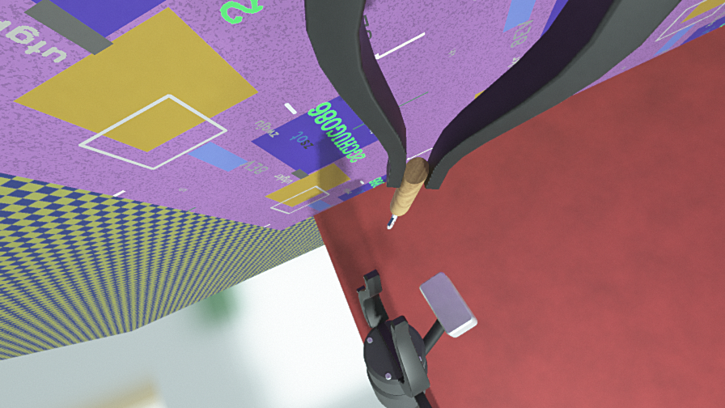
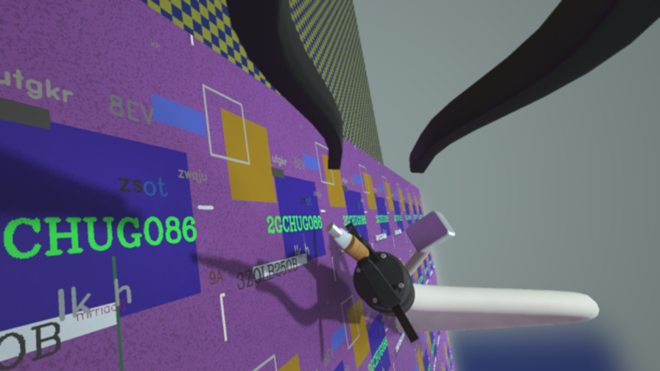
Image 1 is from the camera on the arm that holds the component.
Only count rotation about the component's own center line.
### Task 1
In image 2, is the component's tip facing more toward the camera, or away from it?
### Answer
Toward

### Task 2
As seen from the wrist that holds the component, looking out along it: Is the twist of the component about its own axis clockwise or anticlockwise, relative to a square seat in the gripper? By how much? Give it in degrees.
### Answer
Clockwise, 29°

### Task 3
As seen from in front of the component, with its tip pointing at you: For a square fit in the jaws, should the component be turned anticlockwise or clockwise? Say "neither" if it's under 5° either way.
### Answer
Clockwise
